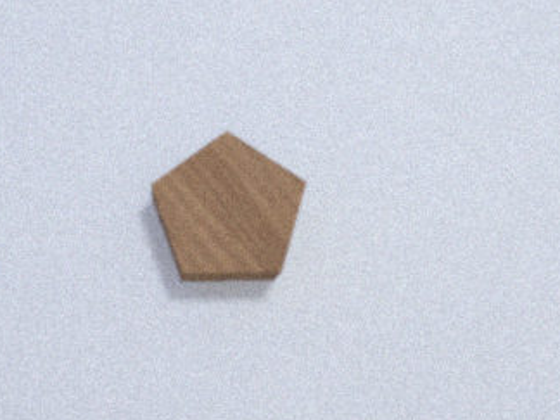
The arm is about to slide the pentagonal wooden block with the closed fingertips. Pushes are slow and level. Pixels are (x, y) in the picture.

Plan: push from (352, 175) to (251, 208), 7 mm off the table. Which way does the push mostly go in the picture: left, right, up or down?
left

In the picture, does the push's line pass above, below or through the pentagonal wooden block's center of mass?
Through it

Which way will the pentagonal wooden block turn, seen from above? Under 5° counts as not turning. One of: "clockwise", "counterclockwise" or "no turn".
no turn
